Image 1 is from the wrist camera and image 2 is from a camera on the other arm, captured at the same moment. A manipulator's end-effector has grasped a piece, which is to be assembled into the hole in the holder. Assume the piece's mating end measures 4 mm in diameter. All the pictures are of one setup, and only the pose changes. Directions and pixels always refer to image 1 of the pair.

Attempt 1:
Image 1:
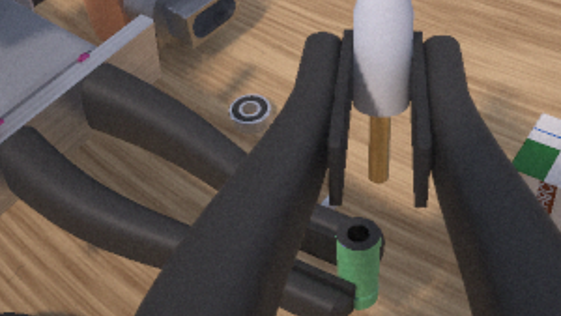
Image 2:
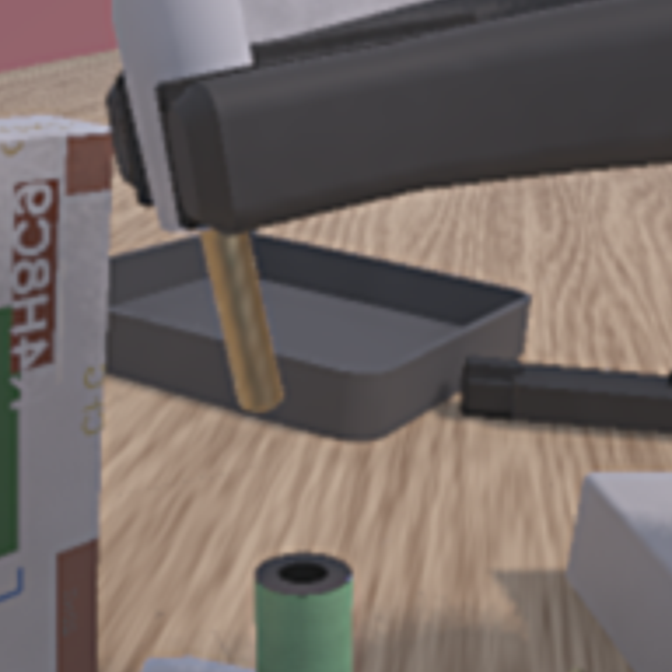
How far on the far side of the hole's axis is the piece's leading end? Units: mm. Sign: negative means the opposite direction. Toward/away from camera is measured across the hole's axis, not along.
2.1
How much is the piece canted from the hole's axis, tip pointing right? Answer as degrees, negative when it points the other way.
-1
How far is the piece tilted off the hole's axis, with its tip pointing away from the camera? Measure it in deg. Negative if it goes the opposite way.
-11
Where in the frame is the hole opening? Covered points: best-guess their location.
(358, 233)
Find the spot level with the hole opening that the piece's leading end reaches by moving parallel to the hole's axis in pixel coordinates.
(376, 226)

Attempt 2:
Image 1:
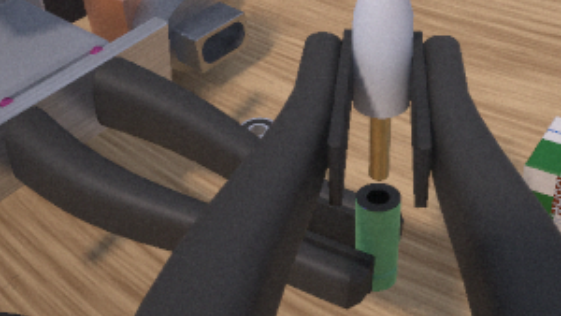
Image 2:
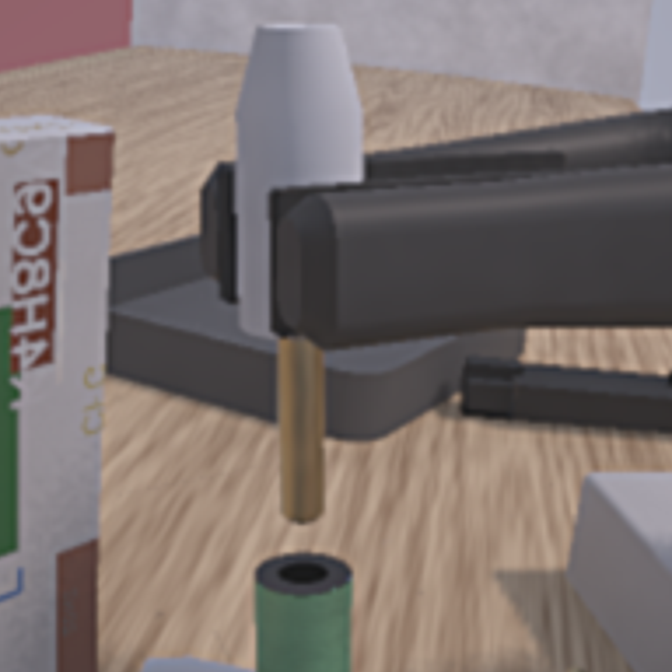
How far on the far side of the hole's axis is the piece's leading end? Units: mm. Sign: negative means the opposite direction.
0.0
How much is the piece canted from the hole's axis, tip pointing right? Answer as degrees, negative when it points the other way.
0
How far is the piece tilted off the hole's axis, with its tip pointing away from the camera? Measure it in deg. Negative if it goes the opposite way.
0
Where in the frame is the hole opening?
(378, 197)
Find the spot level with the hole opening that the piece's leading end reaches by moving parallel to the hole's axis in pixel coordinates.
(378, 197)

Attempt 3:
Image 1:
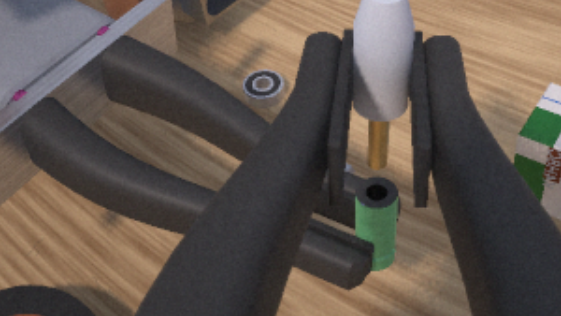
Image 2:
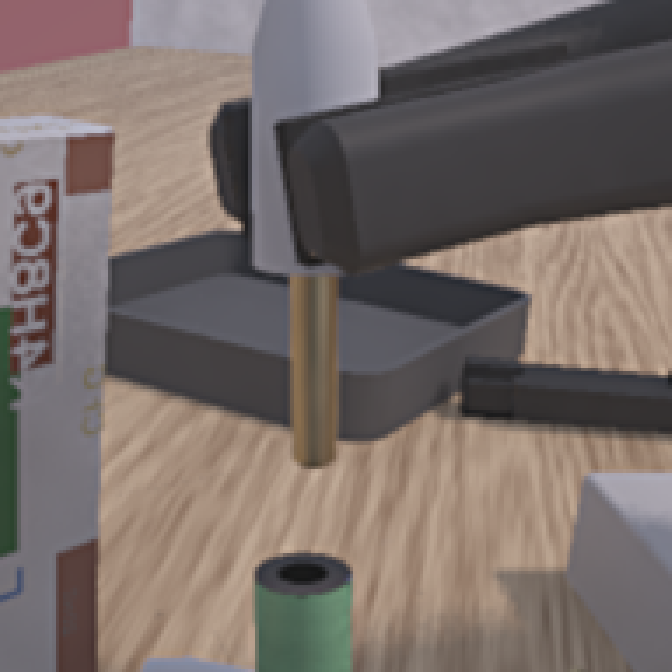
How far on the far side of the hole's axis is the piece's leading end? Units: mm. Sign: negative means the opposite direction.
-1.2
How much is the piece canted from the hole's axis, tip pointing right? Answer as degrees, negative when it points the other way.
-1
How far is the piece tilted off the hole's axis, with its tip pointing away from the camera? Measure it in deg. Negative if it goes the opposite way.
1
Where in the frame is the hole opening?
(376, 192)
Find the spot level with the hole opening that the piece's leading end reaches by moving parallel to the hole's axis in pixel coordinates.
(376, 196)

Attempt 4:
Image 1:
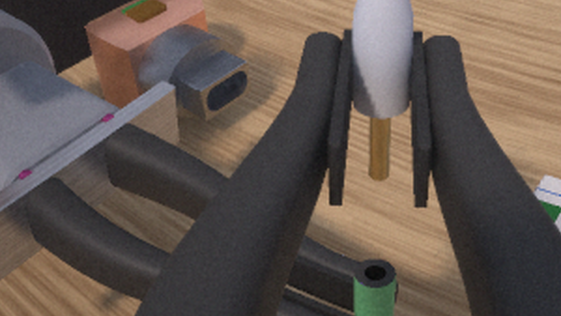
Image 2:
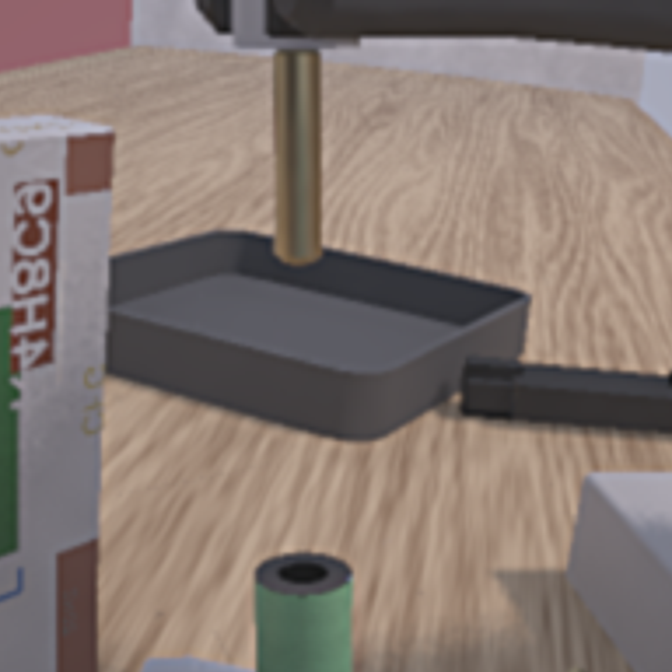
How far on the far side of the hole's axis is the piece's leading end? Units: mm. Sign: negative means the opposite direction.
0.0
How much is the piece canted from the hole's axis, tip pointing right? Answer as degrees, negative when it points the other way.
0
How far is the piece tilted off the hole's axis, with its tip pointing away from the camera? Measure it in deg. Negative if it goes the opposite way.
0
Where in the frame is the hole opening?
(375, 273)
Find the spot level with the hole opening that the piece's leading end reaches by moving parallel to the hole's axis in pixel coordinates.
(376, 273)
